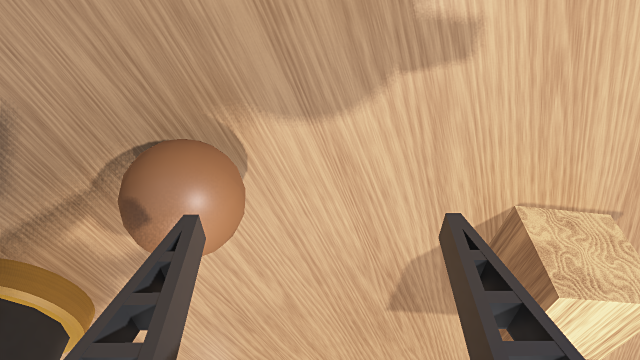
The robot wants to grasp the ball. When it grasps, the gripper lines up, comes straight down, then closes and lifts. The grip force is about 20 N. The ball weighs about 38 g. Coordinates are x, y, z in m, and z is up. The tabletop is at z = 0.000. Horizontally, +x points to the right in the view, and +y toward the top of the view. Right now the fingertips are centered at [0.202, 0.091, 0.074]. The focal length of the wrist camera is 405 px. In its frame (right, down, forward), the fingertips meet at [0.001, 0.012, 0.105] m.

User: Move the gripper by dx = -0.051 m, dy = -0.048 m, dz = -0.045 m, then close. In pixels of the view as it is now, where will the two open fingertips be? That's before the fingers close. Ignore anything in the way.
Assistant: [126, 220] and [273, 220]

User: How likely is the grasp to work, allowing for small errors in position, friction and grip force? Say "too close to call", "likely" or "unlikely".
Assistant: likely

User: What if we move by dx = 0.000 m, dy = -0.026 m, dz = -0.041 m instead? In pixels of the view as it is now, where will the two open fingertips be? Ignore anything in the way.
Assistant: [239, 189] and [403, 188]

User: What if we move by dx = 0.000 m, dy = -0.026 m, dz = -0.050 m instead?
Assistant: [242, 173] and [399, 172]
